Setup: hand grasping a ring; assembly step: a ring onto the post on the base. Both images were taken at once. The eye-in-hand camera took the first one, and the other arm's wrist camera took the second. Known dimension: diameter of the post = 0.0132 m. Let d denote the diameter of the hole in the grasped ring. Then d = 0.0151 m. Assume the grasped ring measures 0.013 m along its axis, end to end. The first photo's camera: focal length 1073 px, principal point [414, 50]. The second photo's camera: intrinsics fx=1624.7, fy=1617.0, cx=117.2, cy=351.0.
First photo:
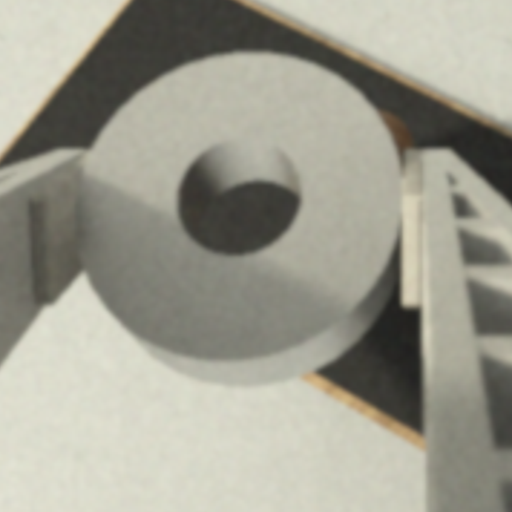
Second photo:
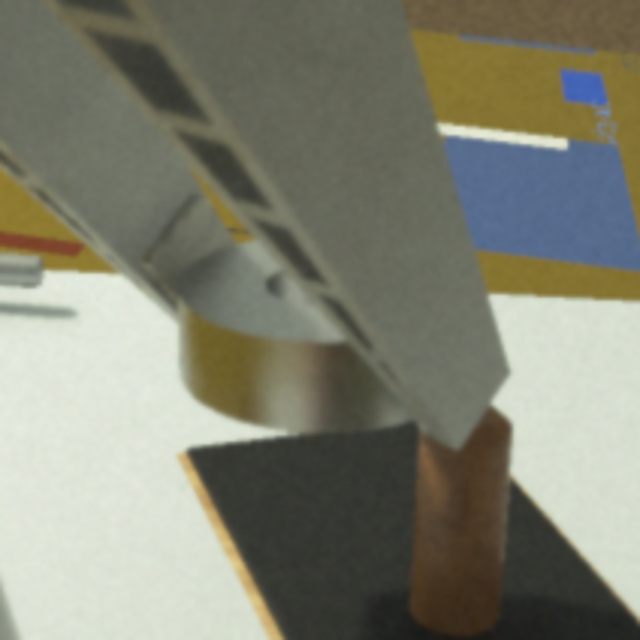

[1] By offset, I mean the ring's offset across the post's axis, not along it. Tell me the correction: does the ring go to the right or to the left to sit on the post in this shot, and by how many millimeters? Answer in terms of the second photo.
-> To the right, 21 millimeters
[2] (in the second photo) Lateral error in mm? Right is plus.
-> -21 mm
